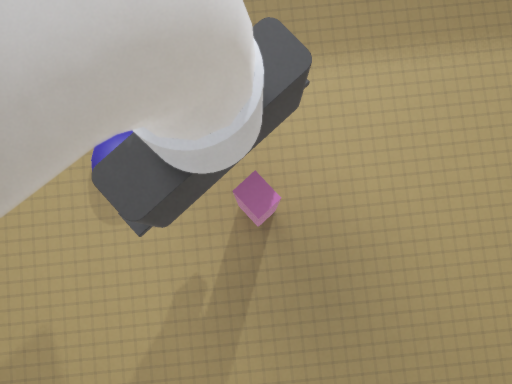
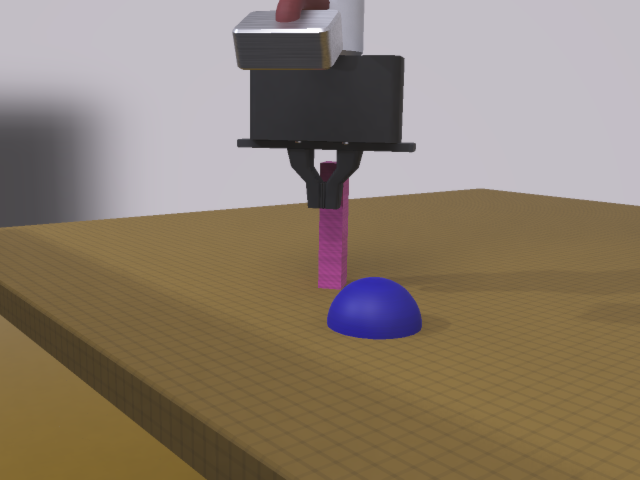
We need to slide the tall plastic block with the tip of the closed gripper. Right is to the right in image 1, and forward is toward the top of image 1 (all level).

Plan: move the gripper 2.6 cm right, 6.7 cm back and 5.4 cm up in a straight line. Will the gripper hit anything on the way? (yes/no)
yes
